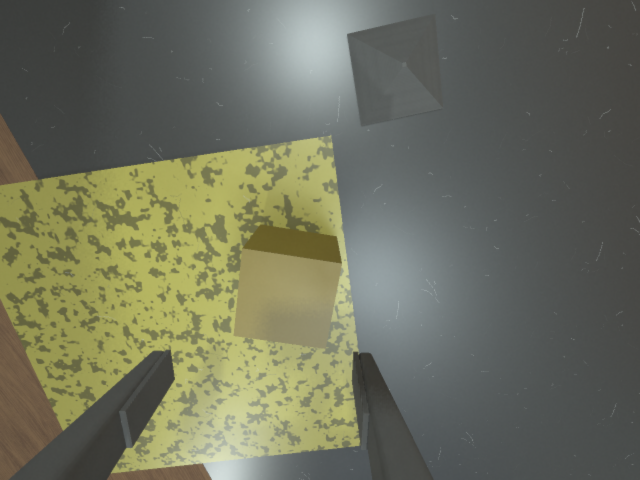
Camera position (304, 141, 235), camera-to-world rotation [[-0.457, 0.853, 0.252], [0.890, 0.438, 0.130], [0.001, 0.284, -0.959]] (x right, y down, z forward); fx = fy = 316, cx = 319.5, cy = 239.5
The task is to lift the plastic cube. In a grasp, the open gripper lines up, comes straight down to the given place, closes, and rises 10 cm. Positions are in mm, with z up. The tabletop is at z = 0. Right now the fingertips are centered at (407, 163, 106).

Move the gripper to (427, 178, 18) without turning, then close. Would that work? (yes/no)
no

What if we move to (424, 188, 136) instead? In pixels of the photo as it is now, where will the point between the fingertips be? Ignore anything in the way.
(288, 468)

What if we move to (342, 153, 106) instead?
(302, 242)

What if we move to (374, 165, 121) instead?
(293, 330)

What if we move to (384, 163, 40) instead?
(294, 273)

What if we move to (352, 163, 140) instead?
(312, 308)

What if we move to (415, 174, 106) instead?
(276, 386)

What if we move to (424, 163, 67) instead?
(262, 344)

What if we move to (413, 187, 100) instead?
(302, 385)
